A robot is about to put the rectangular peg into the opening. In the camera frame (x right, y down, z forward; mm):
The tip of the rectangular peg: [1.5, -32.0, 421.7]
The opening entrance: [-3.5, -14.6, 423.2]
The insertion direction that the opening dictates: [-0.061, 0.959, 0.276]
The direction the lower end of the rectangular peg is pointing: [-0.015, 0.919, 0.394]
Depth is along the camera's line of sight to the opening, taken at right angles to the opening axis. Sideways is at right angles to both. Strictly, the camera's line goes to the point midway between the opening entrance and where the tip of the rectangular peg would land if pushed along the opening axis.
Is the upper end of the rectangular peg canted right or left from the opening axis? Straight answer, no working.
left

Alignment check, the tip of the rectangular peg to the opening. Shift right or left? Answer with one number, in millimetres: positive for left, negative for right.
+3.9

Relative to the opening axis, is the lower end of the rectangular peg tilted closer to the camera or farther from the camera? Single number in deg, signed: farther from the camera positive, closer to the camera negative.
+7

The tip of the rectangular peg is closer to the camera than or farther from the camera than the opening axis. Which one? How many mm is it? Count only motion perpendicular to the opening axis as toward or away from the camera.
3.4 mm farther
